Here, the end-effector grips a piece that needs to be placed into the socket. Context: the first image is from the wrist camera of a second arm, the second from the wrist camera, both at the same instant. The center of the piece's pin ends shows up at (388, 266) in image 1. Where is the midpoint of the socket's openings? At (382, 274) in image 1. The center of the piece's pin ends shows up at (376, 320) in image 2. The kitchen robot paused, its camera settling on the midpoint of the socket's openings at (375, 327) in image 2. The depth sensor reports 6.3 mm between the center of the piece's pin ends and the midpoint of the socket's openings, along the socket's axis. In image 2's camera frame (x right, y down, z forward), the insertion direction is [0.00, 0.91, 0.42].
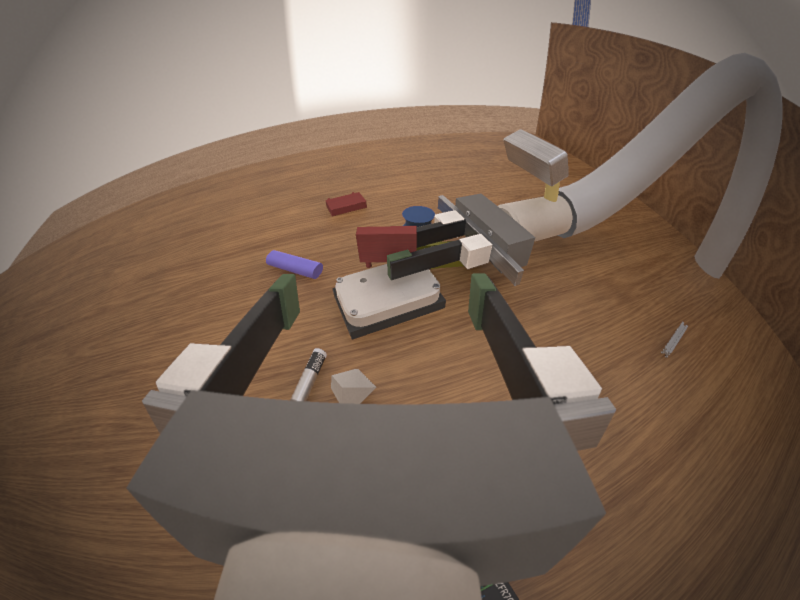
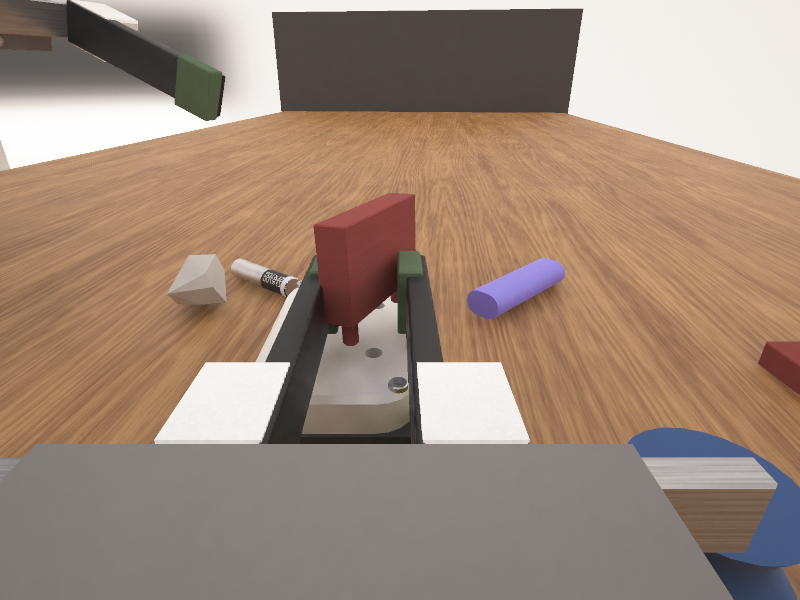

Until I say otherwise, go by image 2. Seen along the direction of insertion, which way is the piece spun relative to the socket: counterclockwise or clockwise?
It's spun clockwise.
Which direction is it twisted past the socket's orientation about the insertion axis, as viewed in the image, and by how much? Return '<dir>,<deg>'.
clockwise,25.1
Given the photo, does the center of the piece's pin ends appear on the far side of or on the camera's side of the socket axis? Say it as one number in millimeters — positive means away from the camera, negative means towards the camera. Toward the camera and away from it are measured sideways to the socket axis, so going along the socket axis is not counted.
-6.7
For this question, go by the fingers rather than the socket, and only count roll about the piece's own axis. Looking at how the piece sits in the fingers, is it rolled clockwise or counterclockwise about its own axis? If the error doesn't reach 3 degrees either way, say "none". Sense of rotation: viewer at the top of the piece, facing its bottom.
clockwise
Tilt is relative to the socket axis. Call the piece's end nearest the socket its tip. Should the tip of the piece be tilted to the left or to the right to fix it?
The tip should be tilted to the left.
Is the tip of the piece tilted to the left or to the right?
The tip is tilted to the right.
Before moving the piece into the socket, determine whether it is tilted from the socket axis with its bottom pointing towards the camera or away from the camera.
towards
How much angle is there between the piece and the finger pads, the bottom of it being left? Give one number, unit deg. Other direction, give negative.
-2.0
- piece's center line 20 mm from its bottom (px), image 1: (387, 247)
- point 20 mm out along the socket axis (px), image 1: (380, 255)
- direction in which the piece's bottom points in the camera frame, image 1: [0.03, 0.66, 0.75]
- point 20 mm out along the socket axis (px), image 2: (374, 273)
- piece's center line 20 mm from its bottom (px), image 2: (373, 262)
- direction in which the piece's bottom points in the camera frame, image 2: [0.03, 0.92, 0.38]
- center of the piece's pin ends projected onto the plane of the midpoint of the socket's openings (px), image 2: (376, 336)
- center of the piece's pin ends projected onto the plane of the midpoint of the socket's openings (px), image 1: (389, 272)
